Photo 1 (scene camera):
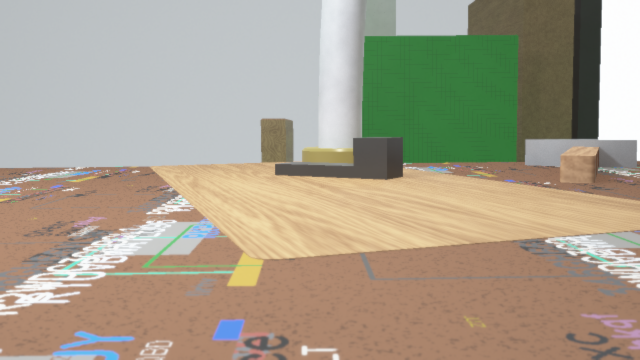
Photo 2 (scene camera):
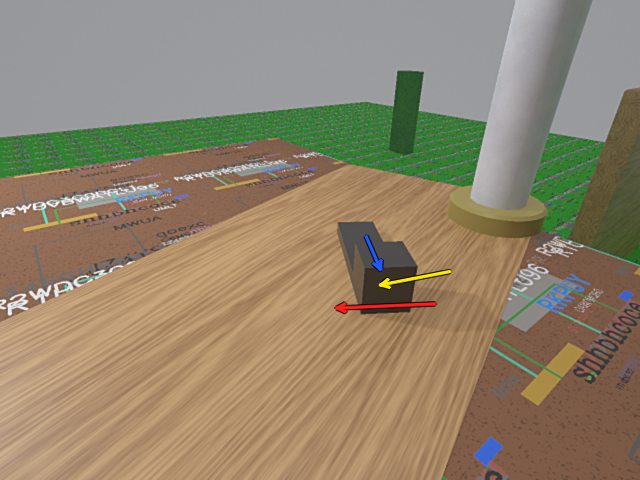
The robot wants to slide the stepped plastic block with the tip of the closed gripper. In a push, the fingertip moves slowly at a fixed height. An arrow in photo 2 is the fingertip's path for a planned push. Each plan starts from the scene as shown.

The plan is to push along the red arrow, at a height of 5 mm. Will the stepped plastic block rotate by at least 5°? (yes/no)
yes

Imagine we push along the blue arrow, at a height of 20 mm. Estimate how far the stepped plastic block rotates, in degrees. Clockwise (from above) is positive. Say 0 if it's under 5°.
0

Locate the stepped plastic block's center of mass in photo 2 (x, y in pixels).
(373, 263)
